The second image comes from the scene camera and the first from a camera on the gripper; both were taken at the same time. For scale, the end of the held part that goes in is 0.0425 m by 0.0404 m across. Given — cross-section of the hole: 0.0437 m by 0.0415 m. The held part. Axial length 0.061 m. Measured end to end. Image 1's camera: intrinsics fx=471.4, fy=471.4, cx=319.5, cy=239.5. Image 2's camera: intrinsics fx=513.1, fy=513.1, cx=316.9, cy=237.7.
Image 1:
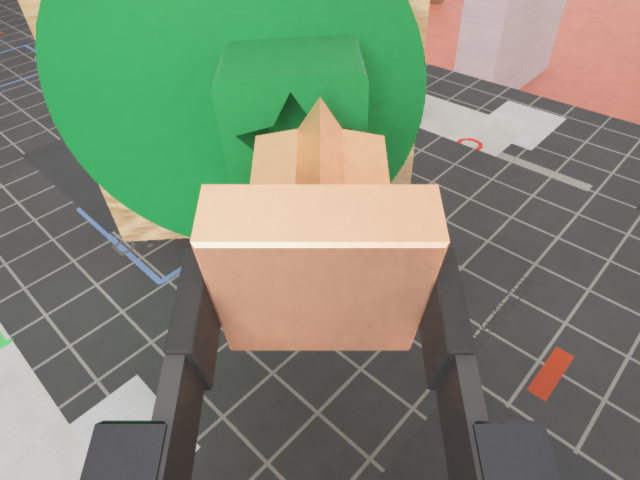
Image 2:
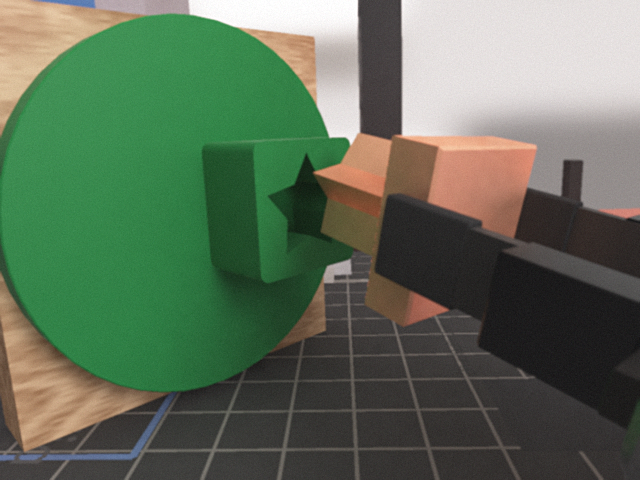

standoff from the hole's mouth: 15.0 mm
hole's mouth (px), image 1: (295, 149)
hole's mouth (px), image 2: (308, 206)
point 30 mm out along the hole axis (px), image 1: (295, 197)

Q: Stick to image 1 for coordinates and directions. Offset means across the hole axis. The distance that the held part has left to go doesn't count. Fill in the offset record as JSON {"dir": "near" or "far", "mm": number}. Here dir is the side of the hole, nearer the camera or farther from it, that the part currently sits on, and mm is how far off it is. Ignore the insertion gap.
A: {"dir": "near", "mm": 8.7}

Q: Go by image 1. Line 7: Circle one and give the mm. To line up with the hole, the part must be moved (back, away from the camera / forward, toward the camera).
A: Back, away from the camera, 8.7 mm
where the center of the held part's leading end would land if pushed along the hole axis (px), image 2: (323, 184)
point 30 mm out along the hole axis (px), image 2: (361, 212)

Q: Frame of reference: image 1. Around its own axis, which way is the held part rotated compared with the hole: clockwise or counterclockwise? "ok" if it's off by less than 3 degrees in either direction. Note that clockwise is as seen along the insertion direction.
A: ok

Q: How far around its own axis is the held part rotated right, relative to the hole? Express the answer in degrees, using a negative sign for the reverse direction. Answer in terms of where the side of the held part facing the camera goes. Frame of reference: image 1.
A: 2
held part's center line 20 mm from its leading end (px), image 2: (383, 199)
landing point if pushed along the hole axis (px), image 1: (318, 127)
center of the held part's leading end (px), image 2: (348, 186)
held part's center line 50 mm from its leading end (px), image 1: (320, 272)

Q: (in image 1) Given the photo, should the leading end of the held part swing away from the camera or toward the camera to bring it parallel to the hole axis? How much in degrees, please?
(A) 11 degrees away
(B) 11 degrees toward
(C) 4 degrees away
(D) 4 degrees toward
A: A

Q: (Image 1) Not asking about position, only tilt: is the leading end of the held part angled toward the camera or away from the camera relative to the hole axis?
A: toward
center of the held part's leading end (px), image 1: (320, 149)

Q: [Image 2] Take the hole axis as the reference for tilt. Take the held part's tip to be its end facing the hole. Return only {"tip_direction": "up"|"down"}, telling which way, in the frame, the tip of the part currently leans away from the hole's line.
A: {"tip_direction": "up"}

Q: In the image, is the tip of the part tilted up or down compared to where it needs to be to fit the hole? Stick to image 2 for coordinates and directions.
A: up
